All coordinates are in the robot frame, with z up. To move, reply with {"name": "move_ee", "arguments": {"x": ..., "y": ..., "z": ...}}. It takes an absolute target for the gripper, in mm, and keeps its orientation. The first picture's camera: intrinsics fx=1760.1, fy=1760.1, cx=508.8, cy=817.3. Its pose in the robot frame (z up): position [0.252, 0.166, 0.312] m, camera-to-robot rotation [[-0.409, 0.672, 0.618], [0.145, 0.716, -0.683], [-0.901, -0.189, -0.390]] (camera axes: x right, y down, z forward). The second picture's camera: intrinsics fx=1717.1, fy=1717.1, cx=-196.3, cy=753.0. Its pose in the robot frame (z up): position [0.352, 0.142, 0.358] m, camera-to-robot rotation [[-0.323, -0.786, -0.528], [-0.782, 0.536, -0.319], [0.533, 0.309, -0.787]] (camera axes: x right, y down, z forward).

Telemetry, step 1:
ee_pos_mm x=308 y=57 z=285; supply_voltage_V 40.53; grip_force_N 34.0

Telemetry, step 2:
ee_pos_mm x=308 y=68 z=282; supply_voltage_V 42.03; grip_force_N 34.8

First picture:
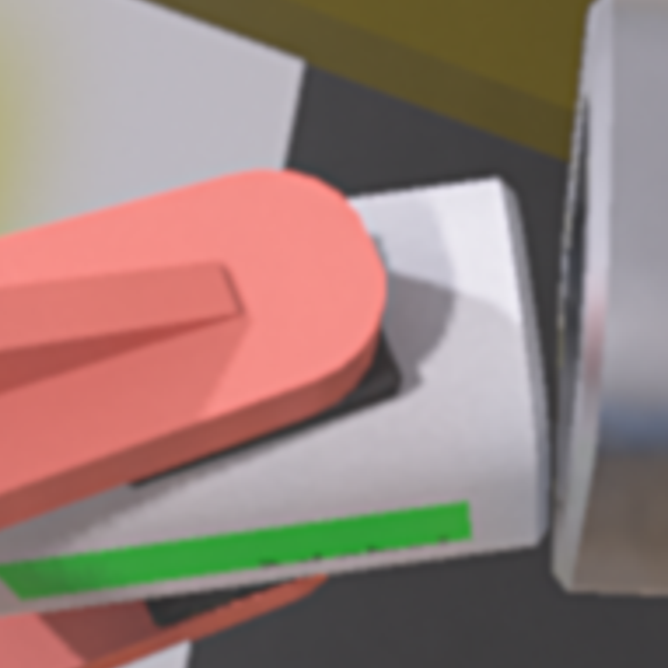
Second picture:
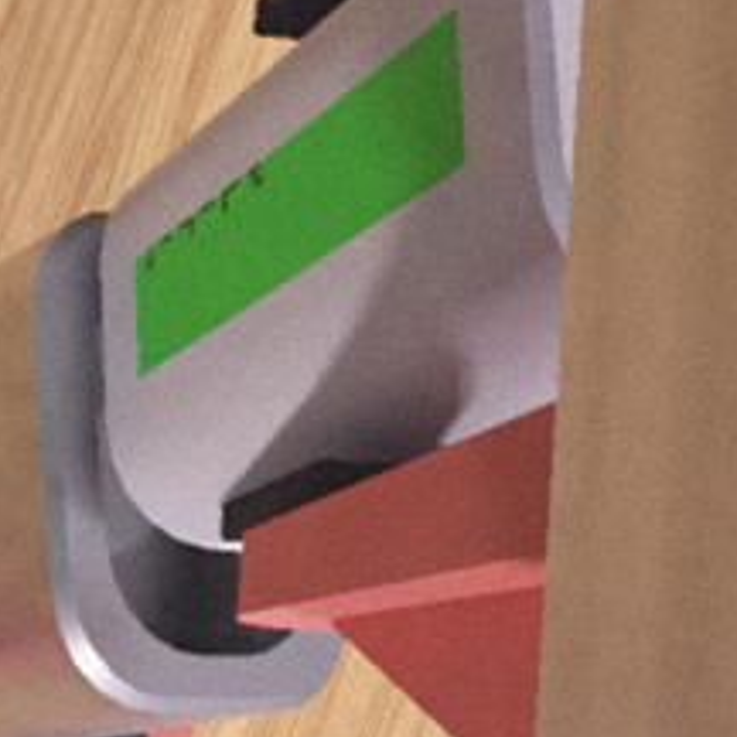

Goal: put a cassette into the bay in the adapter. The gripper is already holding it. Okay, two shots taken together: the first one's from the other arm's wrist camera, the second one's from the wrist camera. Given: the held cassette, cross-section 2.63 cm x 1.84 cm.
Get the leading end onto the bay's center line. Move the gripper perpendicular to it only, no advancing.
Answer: {"name": "move_ee", "arguments": {"x": 303, "y": 71, "z": 285}}
